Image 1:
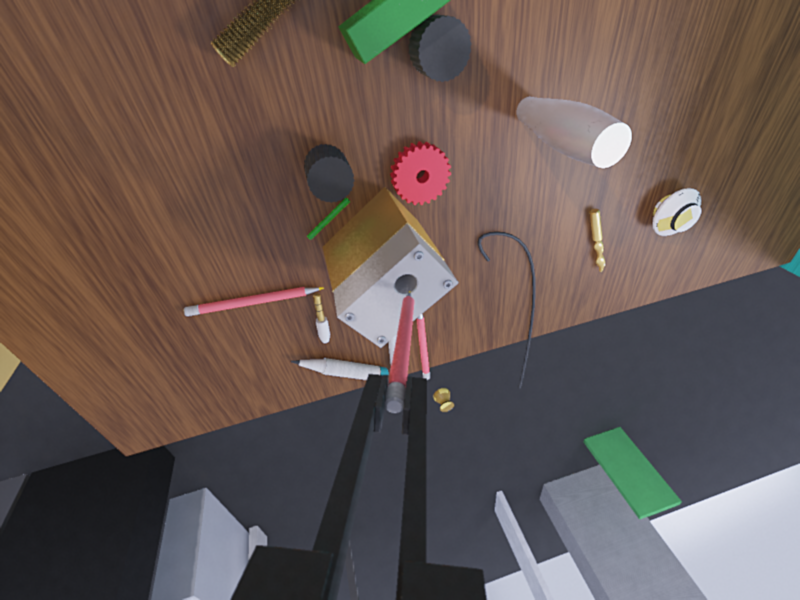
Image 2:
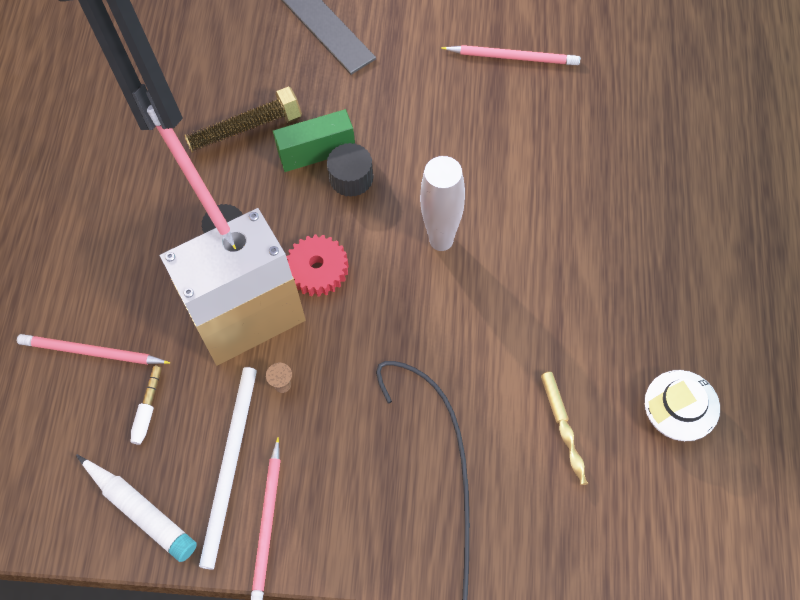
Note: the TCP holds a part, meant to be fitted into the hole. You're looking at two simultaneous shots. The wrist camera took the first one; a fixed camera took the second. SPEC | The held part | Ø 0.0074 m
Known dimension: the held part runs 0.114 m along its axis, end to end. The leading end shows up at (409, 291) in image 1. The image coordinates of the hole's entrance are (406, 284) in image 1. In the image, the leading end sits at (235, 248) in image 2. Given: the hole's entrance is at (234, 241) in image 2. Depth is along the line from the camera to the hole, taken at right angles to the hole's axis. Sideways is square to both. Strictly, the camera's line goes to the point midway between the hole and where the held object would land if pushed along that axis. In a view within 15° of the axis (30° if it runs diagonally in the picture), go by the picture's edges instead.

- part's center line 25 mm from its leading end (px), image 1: (407, 307)
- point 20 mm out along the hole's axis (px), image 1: (413, 302)
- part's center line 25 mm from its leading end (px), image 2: (218, 220)
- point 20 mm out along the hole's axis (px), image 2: (227, 224)
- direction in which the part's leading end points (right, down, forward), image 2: [0.30, 0.67, 0.68]
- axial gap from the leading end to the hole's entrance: 0 mm
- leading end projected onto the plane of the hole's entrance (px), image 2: (235, 248)
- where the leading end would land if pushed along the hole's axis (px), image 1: (409, 291)
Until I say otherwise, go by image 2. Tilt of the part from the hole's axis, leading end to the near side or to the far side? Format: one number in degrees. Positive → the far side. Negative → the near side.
-19
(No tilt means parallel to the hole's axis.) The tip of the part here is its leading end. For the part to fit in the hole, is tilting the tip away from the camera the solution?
Yes
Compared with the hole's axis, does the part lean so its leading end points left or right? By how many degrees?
right, 7°
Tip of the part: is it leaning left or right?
Right.
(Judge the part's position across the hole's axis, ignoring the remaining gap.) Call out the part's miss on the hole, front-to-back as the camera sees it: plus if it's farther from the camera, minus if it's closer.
-6 mm
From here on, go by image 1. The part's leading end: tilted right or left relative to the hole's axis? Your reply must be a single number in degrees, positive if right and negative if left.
+12
